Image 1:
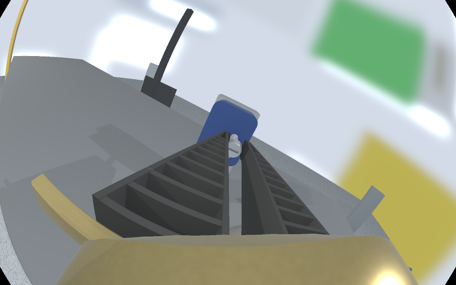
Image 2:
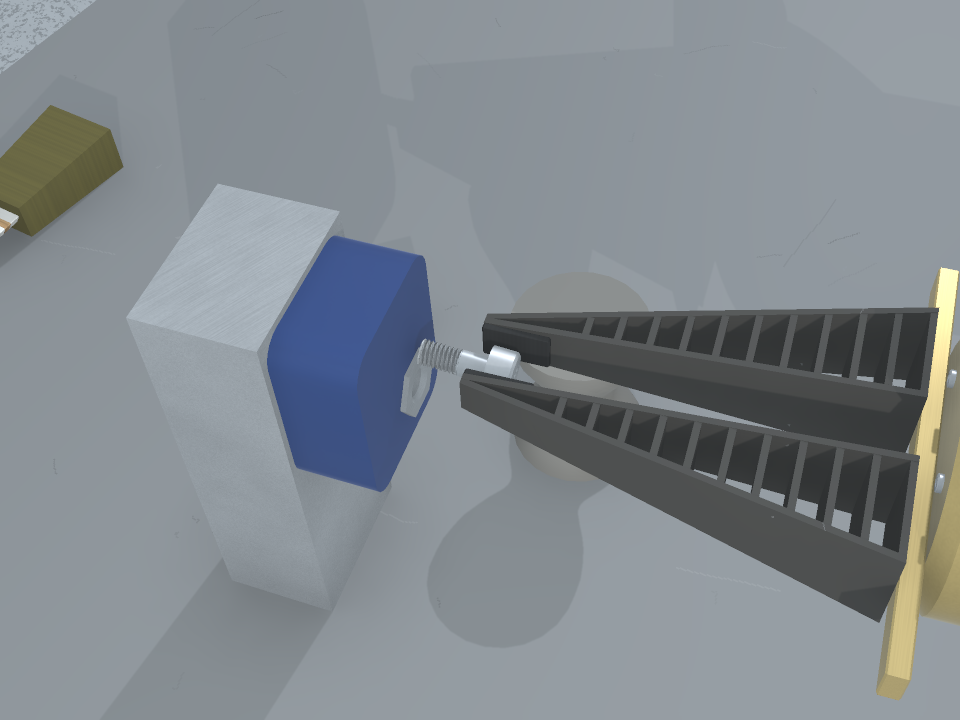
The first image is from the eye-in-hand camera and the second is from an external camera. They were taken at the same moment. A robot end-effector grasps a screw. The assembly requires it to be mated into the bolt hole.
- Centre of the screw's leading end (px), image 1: (234, 137)
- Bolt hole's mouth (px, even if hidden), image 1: (227, 148)
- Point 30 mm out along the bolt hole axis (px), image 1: (225, 160)
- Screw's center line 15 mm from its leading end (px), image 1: (233, 143)
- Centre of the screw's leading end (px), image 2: (420, 351)
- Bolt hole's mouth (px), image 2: (419, 383)
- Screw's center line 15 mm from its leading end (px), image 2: (470, 365)
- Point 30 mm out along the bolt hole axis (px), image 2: (514, 408)
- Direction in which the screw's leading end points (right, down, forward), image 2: [-0.95, -0.28, 0.14]
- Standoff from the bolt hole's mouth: 1.3 mm
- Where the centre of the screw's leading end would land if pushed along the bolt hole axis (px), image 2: (416, 350)
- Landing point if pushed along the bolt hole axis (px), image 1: (234, 137)
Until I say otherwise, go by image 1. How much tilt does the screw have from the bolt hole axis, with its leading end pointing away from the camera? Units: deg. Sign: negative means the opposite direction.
-7
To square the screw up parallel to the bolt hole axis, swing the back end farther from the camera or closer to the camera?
Closer
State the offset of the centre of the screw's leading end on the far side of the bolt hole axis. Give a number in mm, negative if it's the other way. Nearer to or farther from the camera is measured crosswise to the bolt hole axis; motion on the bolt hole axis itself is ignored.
-13.7
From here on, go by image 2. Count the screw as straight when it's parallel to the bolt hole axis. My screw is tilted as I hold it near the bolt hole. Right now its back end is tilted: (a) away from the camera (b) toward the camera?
a
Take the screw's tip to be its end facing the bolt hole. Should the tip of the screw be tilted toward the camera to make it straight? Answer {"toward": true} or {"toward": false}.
{"toward": false}
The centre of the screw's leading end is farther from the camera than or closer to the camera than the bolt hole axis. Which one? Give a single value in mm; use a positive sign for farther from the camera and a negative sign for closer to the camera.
-11.4
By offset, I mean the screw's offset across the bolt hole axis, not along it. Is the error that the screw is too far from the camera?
No
